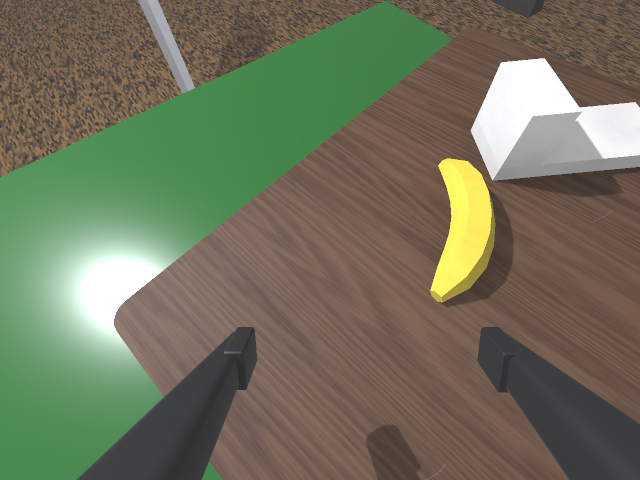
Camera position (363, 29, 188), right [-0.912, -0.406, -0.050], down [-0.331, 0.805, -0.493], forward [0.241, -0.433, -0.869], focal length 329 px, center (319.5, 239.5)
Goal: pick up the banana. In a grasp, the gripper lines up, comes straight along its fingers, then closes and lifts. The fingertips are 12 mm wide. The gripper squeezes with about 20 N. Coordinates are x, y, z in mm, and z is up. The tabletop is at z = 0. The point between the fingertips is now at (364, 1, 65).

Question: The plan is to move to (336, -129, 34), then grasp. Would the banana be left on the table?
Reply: Yes
